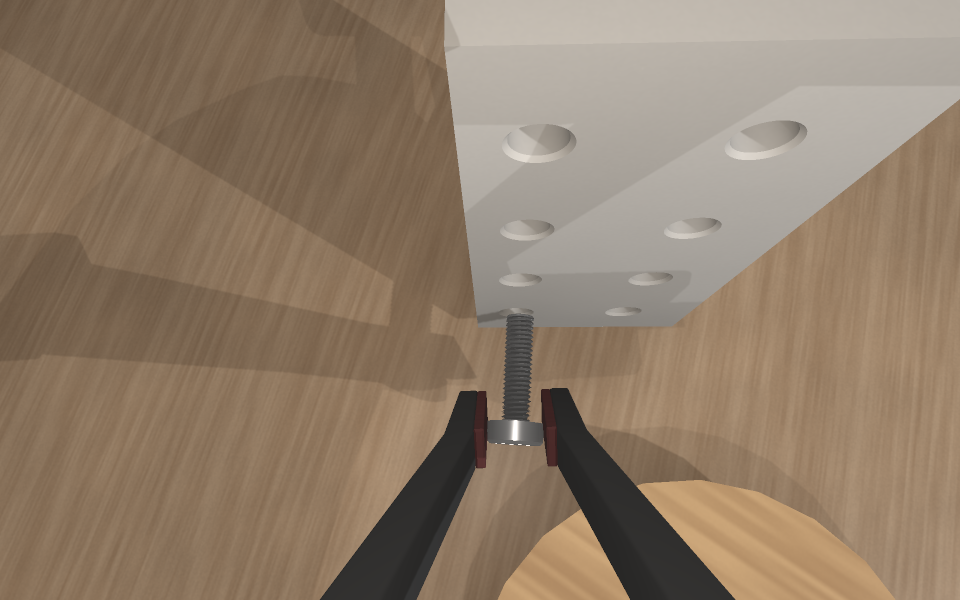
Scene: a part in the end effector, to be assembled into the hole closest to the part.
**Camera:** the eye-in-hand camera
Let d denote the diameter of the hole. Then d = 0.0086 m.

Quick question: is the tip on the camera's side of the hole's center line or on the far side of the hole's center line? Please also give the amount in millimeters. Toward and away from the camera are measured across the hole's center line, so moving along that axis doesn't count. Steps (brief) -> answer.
Tip at [520, 316], hole at [515, 312]
Gap along the axis ≈ 1.5 mm
Pushed straight in, it lands at [520, 311]
Its miss has a component of 0.9 px towards the camera
Scale that way ≈ 0.88 px/mm
Offset = 0.9 / 0.88 = 1.0 mm
Final answer: 1.0 mm to the camera's side

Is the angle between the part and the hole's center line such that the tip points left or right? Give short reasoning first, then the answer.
Tip at [520, 316]
30 mm back along its center line: [515, 424]
If it were straight, that would be at [522, 424]
The difference has a component of 7.0 px left
At about 3.71 px/mm, that's 7.0 / 3.71 = 1.9 mm
Its tail end leans asin(1.9 / 30) = 4° that way, so its tip points right
Final answer: right
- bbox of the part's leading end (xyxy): [506, 313, 533, 320]
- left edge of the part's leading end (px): [506, 316]
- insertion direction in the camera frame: [0.00, -0.96, 0.27]
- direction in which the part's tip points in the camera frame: [0.06, -0.96, 0.26]
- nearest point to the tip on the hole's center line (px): [516, 317]
